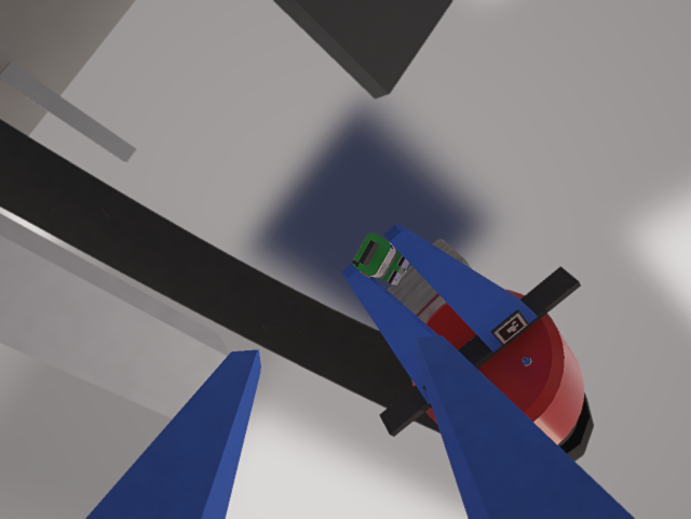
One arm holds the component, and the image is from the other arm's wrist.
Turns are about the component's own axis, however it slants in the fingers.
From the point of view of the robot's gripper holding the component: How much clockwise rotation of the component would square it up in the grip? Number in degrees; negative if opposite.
-19.7
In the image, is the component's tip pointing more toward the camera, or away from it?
Toward
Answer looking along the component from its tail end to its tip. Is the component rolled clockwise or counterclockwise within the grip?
Clockwise
